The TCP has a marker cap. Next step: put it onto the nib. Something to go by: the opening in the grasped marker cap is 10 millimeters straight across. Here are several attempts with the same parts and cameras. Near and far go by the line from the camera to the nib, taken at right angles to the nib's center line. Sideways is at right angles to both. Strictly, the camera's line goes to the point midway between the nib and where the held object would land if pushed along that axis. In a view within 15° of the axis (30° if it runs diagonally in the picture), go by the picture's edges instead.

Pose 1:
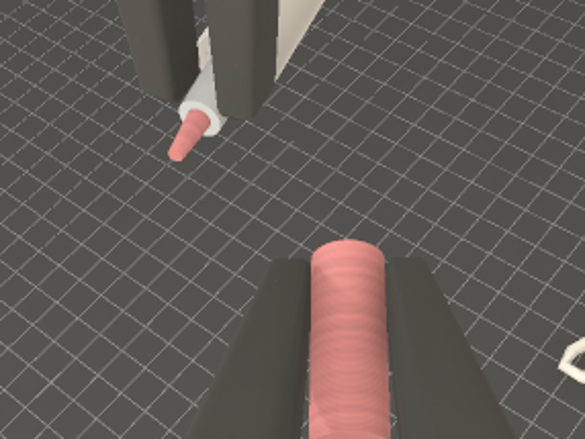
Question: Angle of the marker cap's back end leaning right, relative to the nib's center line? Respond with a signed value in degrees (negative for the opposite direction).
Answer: 21.0
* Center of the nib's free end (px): (175, 155)

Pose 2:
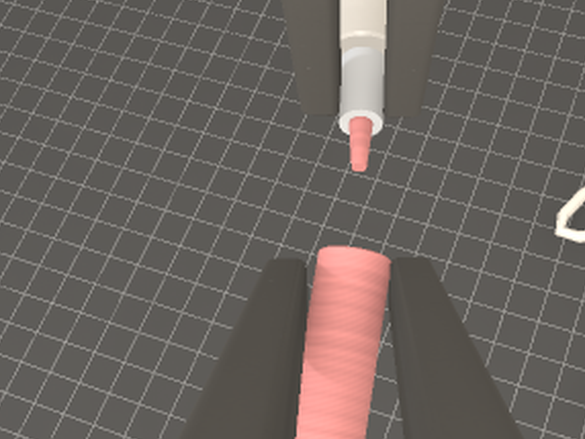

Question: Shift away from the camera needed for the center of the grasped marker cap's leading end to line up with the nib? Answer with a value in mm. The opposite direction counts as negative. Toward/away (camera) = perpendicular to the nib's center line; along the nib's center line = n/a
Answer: 0.4

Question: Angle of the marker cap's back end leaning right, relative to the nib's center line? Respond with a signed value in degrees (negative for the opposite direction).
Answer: -6.5

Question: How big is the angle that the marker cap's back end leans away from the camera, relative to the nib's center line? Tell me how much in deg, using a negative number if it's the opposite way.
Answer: 16.6
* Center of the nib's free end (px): (359, 167)

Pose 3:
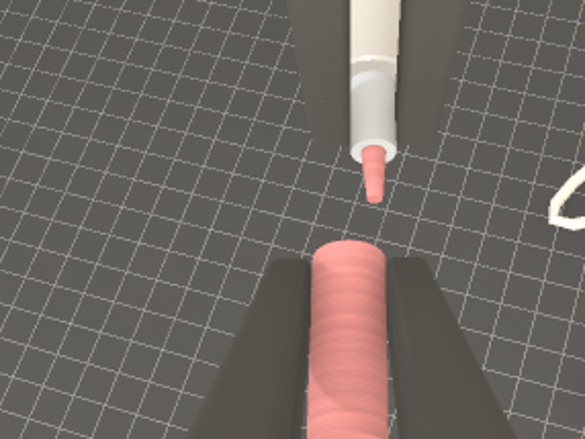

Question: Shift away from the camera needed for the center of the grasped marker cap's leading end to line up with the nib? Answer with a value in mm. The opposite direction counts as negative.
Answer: -2.7

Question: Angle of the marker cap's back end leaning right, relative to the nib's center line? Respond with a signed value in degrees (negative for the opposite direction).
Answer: -1.1

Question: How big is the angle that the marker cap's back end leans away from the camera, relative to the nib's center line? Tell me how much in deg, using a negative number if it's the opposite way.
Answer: -3.1
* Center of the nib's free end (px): (375, 199)

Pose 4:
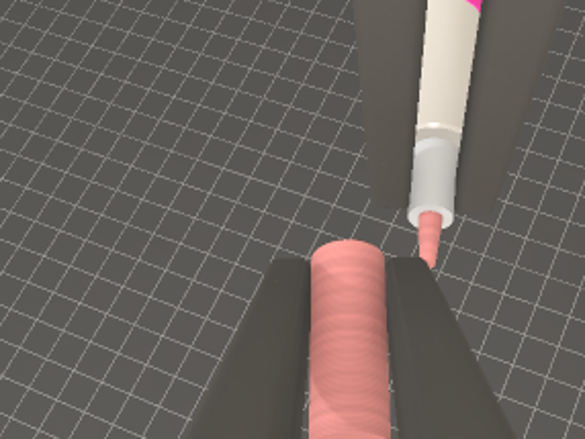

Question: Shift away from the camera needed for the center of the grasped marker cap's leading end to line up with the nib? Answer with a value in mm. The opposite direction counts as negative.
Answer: 3.1

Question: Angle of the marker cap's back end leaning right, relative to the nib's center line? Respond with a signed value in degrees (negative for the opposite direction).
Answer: 6.3

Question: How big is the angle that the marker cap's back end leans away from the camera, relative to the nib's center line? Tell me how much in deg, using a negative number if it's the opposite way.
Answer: -0.4
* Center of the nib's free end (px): (427, 264)

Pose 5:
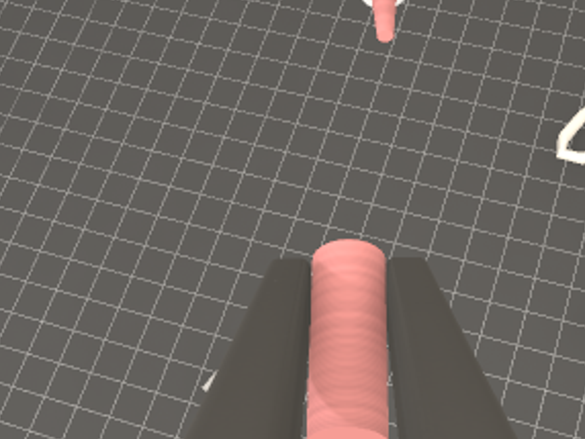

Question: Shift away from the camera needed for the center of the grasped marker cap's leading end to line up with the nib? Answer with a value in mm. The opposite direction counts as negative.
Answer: -20.7

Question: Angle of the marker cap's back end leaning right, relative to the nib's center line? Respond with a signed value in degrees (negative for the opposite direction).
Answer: -0.7

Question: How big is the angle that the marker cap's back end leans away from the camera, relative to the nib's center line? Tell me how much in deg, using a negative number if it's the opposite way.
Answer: -5.9
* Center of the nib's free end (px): (385, 36)

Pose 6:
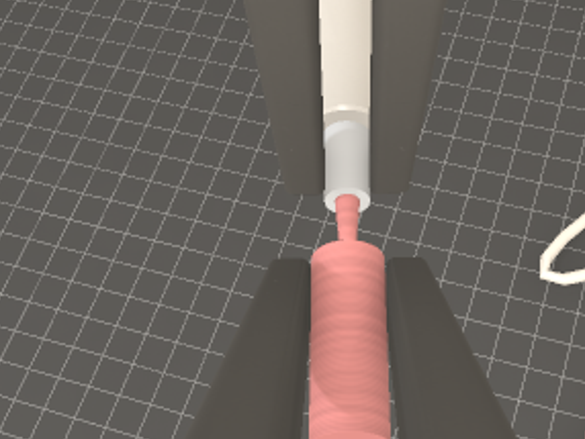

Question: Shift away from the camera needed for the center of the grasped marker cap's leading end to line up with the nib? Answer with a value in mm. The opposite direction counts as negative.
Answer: 0.0

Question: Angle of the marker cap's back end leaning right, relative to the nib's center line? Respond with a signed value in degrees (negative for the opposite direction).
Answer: 0.0

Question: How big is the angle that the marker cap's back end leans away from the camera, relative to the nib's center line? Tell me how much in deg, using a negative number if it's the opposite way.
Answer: 0.0
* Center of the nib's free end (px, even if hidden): (347, 247)

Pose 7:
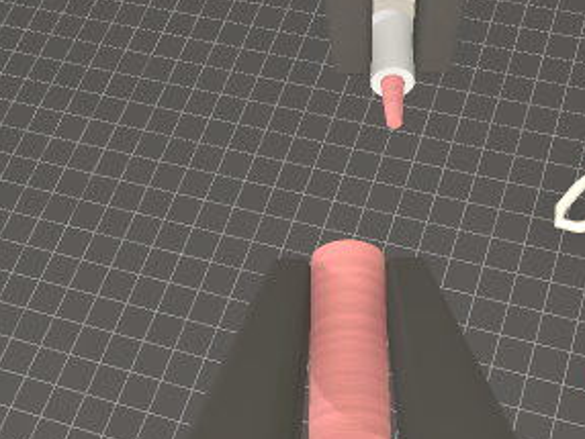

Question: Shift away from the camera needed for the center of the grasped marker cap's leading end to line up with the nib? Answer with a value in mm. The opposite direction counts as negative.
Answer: -3.9

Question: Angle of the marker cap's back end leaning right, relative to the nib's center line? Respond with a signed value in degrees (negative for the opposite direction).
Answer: 0.0

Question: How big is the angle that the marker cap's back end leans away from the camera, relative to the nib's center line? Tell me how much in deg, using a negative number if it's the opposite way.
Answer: 0.0
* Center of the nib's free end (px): (394, 123)

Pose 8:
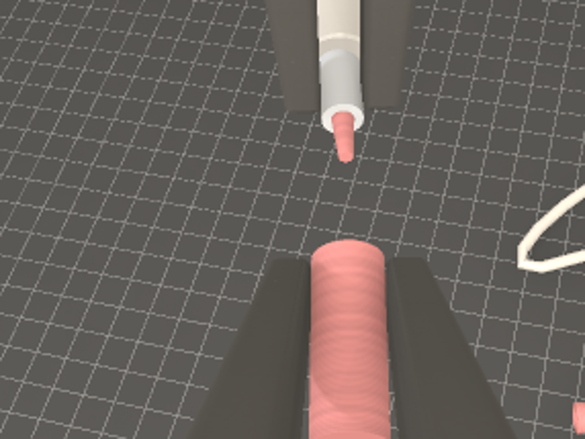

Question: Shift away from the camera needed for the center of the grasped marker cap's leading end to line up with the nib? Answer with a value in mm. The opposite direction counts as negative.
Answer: 0.8

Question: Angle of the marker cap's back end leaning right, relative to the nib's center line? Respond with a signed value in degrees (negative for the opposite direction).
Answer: -3.4

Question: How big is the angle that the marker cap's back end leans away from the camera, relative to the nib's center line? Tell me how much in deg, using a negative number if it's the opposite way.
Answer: 3.8
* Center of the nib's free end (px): (346, 157)
